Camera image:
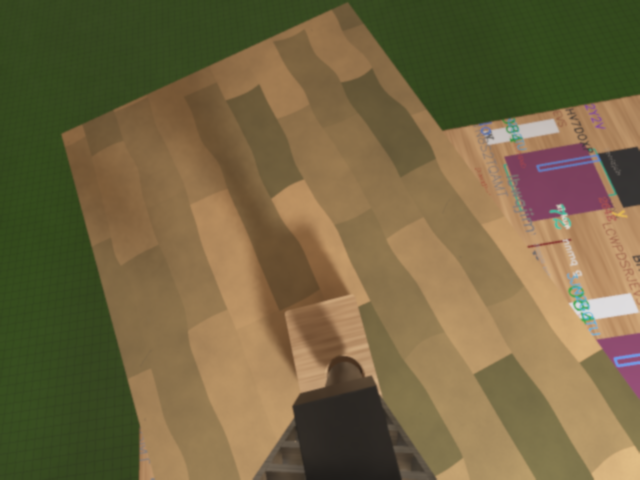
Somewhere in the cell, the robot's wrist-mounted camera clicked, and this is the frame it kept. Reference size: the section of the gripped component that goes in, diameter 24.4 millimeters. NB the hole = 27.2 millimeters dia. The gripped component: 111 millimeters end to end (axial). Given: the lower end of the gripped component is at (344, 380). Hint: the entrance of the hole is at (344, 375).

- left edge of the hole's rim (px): (326, 375)
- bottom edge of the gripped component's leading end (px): (345, 396)
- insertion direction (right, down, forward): [0.08, 0.26, 0.96]
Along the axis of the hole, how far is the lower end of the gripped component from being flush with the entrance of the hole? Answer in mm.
Can't tell exactly from nearly end-on: probably 0 to 19 mm. A side view would help.
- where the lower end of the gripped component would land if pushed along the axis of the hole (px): (344, 377)
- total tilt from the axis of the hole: 0°
